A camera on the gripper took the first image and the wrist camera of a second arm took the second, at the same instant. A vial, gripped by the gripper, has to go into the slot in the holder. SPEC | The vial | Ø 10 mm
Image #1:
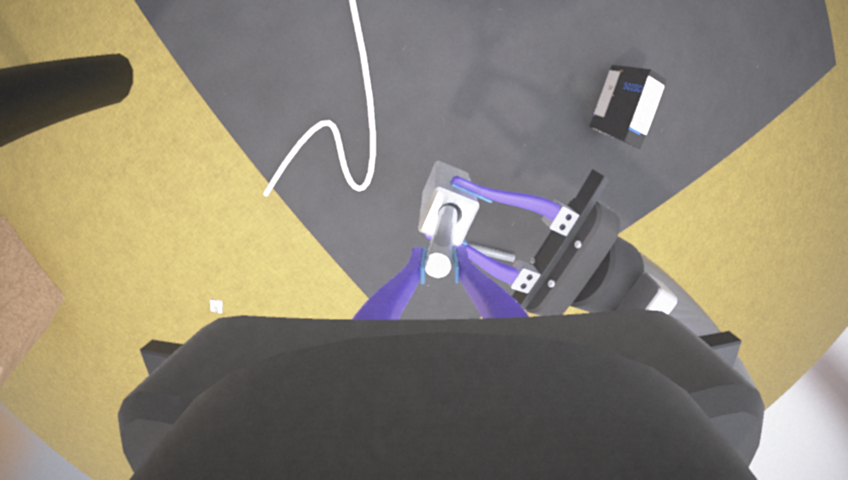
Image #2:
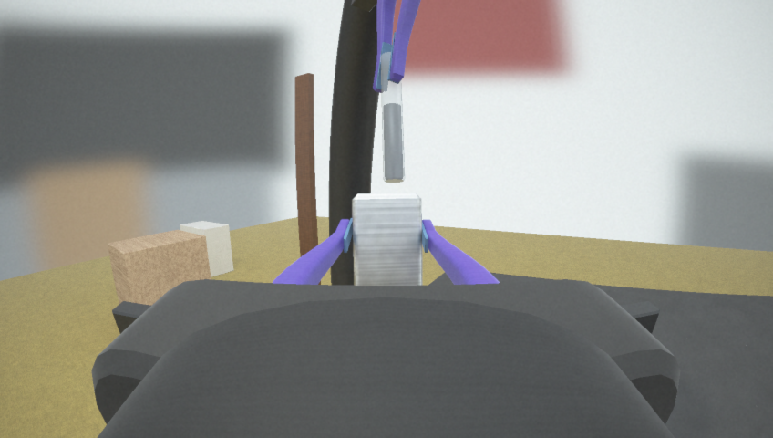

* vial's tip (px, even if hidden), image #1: x=448, y=214
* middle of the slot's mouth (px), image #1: x=449, y=214
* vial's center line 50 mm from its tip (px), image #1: x=440, y=249
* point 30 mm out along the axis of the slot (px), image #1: x=452, y=235
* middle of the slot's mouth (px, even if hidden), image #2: x=390, y=194
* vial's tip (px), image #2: x=394, y=180
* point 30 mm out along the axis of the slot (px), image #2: x=389, y=129
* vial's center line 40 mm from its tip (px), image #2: x=391, y=100
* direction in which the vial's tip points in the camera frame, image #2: [0.02, 1.00, -0.08]
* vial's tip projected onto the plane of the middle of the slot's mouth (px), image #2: x=394, y=195
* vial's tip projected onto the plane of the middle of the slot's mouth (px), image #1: x=447, y=210
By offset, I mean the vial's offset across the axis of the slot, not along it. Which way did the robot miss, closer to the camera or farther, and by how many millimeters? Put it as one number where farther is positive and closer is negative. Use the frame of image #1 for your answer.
-3 mm
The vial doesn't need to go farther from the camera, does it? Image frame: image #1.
Yes, it does.
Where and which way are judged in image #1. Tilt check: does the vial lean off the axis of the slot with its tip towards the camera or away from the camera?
away
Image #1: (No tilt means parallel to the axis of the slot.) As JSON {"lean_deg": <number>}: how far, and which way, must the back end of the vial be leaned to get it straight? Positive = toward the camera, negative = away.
{"lean_deg": -3}
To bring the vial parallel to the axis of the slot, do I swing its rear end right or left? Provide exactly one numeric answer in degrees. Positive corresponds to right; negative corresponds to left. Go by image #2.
0
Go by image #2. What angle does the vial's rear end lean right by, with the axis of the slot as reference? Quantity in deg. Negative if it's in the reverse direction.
0
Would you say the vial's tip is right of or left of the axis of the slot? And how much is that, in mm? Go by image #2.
right, 2 mm
